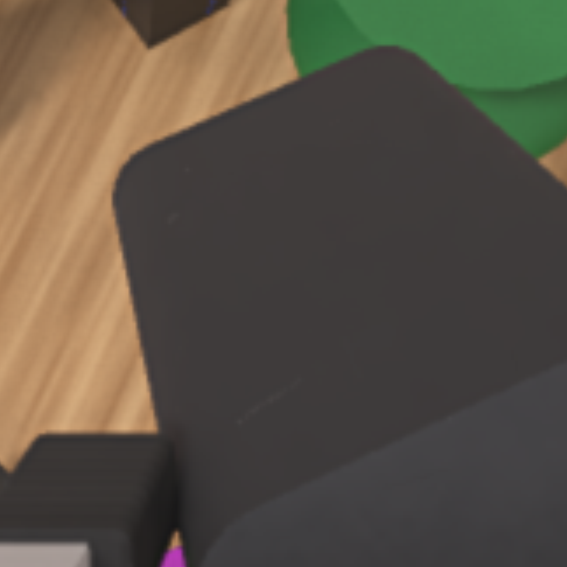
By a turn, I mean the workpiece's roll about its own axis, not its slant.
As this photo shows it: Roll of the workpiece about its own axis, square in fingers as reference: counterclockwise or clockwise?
counterclockwise
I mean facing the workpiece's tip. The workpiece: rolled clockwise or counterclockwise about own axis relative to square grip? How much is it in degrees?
clockwise, 21 degrees
